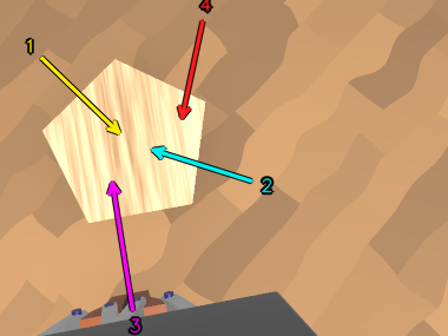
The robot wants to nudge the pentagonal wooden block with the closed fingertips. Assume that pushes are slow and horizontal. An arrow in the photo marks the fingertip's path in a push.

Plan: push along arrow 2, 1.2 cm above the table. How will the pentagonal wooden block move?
It slides along with almost no turn.
